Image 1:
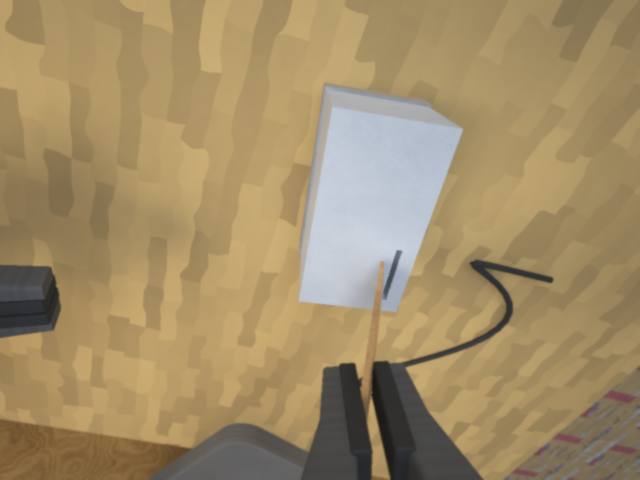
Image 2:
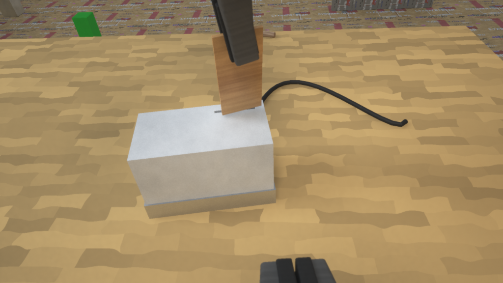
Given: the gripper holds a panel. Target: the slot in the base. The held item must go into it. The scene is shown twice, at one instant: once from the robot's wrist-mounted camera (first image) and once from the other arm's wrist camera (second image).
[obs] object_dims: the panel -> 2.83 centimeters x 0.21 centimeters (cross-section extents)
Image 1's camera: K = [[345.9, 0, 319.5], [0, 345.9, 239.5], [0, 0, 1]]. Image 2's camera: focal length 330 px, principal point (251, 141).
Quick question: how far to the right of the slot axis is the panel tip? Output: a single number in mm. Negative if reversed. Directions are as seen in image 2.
5
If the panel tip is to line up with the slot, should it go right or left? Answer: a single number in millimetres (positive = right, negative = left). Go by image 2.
-5
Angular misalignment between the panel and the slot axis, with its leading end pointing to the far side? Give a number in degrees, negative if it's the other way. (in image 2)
14.5
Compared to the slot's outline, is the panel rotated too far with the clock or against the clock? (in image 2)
against
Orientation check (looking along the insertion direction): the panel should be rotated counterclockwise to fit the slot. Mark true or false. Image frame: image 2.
False
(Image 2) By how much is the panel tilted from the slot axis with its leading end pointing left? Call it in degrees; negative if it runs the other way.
1.2
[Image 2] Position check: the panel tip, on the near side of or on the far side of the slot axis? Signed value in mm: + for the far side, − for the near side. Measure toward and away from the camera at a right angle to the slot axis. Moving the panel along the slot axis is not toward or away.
-4
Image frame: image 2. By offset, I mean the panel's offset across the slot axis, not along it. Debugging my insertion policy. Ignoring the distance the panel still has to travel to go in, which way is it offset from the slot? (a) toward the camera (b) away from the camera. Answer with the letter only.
a
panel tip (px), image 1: (380, 286)
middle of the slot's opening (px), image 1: (391, 276)
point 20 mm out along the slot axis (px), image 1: (400, 305)
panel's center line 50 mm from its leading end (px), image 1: (369, 373)
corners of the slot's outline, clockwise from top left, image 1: (396, 250), (402, 250), (385, 300), (380, 299)
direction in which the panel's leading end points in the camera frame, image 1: [0.23, -0.48, 0.85]
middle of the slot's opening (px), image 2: (234, 109)
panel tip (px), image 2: (241, 109)
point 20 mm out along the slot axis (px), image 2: (232, 85)
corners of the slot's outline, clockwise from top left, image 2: (214, 110), (254, 106), (255, 108), (214, 112)
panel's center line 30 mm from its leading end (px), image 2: (240, 78)
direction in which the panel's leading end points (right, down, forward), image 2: [0.01, 0.56, 0.83]
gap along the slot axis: 2 mm
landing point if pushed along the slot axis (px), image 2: (242, 112)
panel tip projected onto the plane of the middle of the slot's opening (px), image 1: (379, 283)
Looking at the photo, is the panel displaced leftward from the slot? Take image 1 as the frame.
Yes
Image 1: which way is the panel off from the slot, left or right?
left
